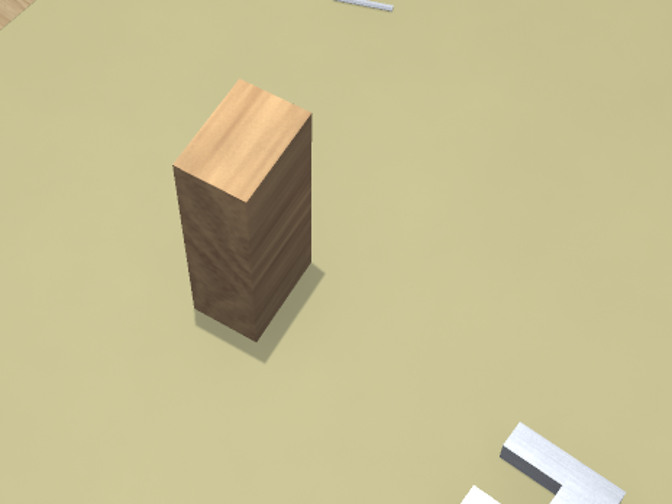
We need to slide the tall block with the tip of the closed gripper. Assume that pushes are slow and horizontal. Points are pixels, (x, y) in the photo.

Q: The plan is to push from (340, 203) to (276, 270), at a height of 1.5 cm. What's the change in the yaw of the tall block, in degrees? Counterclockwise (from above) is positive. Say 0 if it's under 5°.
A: -24
